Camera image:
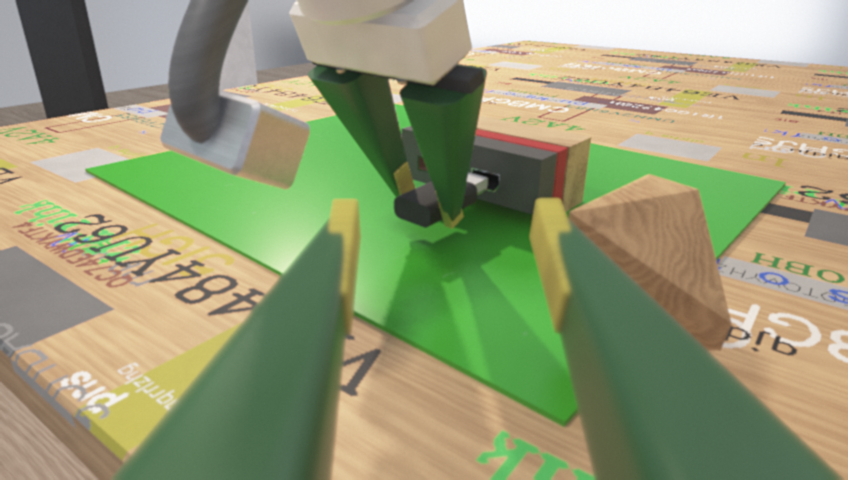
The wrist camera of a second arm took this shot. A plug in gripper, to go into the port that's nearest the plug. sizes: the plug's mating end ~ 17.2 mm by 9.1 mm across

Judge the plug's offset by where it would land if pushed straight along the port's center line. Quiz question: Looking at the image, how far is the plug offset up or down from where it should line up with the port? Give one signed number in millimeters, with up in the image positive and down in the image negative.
+1.6 mm

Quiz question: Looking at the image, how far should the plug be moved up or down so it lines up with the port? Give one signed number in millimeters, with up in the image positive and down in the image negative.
-1.6 mm

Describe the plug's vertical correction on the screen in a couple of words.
Move it down

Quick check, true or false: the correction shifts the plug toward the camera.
True
